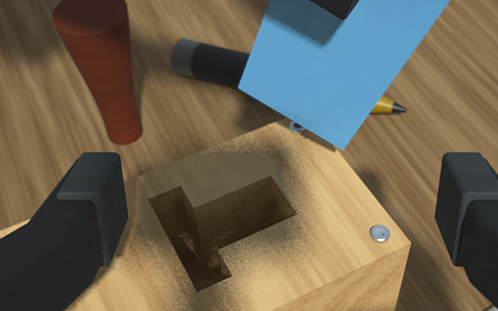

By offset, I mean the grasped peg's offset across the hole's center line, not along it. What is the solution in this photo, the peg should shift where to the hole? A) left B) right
A

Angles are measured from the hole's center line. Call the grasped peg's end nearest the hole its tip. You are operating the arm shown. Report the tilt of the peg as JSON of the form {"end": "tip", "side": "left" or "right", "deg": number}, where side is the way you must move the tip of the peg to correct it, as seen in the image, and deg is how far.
{"end": "tip", "side": "right", "deg": 16}

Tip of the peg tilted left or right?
Left

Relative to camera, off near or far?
Far

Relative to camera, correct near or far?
Near

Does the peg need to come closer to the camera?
Yes.

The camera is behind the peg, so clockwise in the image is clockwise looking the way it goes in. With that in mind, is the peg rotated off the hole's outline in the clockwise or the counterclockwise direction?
It's rotated off in the counterclockwise direction.

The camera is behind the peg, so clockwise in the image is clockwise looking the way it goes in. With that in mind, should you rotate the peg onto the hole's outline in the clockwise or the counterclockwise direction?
Rotate it in the clockwise direction.

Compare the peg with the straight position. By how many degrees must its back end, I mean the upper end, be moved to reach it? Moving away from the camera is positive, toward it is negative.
+13°

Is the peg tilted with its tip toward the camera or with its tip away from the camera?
It's tilted 13° with its tip away from the camera.

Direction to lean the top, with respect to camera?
Away from the camera.
